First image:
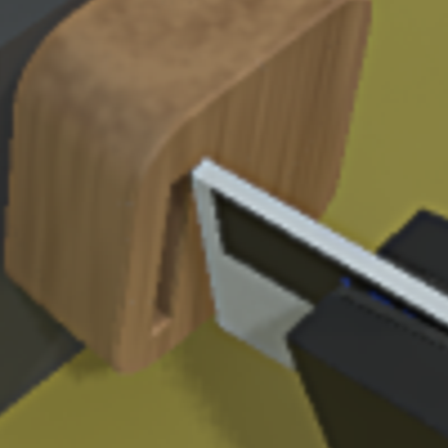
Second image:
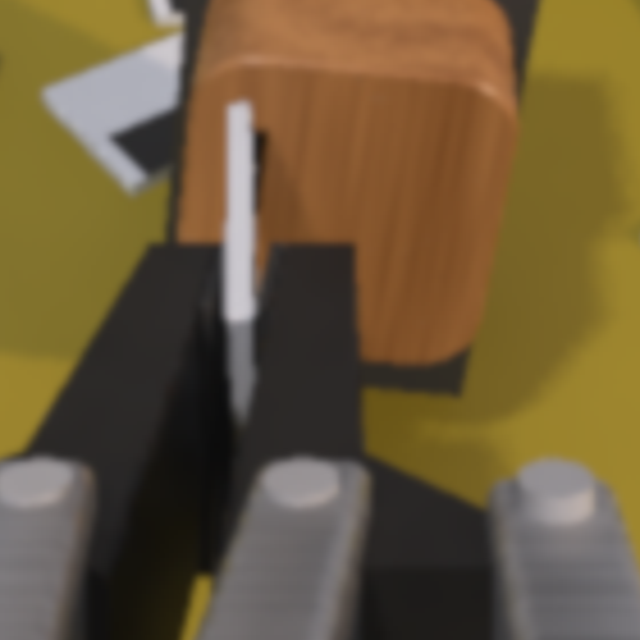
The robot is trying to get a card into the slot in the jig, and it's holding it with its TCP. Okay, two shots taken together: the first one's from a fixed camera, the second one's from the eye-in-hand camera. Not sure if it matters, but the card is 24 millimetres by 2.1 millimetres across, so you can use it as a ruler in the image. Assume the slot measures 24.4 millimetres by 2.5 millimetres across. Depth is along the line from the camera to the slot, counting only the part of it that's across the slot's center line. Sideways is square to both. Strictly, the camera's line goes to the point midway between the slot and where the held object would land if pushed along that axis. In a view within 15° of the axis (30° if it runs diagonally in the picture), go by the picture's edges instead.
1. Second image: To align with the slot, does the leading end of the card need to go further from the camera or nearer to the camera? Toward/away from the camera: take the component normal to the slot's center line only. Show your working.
The second image: leading end at (244, 207), slot at (243, 223)
The first image: leading end at (210, 243), slot at (172, 254)
Let g be the gap along the axis, d the offset away from the second image's camera, and s the offset to the right in the second image
s ≈ -0.2 mm
In the second image it looks -1.5 mm out along the axis: 0.69 g + 0.72 d = -1.5
In the first image it looks 2.1 mm out along the axis: 0.93 g + 0.31 d + 0.19 s = 2.1
Solving: g = 4.4 mm, d = -6.3 mm
Answer: further

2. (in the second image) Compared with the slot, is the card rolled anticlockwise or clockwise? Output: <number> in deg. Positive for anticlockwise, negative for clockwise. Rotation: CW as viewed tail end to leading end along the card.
8

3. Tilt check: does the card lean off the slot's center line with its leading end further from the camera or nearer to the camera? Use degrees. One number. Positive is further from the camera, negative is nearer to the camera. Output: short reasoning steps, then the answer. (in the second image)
If it were straight, the card would be seen about 43° from end-on
It's seen about 35° from end-on
Its tail end leans 43 - 35 = 8° nearer to the camera, so its leading end points further from the camera
Answer: 8

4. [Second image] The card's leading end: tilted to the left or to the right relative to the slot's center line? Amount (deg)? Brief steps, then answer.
Leading end at (244, 207)
20 mm back along its center line: (244, 341)
If it were straight, that would be at (223, 367)
The difference has a component of 18.0 px to the right
At about 11.18 px/mm, that's 18.0 / 11.18 = 1.6 mm
Its tail end leans asin(1.6 / 20) = 5° that way, so its leading end points to the left
Answer: 5 degrees left
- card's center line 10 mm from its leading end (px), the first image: (294, 293)
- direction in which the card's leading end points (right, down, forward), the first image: [-0.76, -0.38, 0.52]
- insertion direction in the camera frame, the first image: [-0.71, -0.54, 0.46]
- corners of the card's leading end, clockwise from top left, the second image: (228, 103), (249, 102), (258, 306), (238, 308)
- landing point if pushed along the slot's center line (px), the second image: (248, 176)
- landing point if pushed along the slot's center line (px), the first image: (176, 215)
